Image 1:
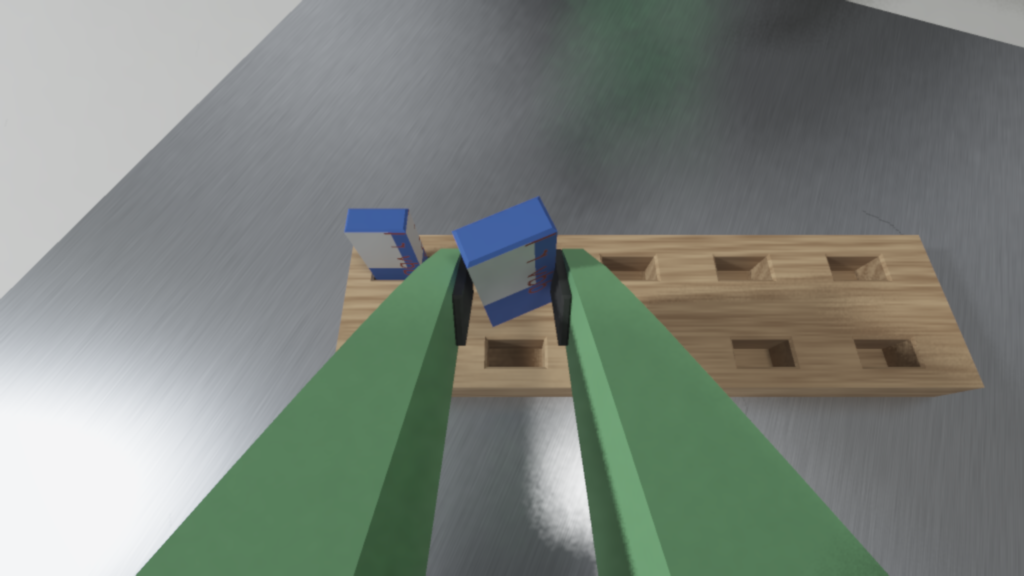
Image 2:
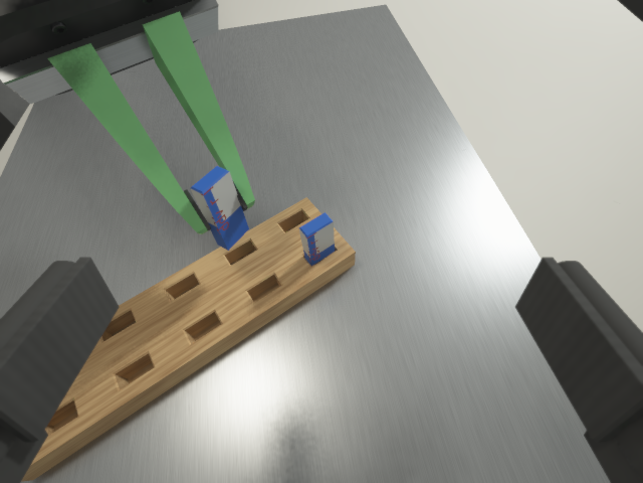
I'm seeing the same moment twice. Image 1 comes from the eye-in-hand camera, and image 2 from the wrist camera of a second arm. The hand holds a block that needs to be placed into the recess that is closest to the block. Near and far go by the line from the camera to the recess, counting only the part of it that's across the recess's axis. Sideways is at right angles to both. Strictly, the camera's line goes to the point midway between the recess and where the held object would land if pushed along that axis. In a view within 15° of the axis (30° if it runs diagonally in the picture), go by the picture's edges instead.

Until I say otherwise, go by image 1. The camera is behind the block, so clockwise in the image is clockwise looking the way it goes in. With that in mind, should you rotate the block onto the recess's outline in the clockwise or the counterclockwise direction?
Rotate it in the clockwise direction.

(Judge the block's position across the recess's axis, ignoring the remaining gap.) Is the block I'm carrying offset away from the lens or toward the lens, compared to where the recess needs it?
It's offset away from the lens.

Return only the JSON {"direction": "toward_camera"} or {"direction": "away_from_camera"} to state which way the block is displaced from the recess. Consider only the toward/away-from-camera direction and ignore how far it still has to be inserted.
{"direction": "away_from_camera"}

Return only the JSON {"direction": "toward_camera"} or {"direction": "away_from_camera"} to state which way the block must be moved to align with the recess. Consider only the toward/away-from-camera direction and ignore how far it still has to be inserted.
{"direction": "toward_camera"}

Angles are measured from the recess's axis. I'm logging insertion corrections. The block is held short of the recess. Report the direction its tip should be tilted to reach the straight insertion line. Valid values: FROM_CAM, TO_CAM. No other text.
TO_CAM

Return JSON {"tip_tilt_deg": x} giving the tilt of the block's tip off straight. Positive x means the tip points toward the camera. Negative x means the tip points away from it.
{"tip_tilt_deg": -4}

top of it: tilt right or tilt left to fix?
right

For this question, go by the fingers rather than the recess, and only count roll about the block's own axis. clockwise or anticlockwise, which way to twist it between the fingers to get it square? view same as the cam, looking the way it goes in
clockwise
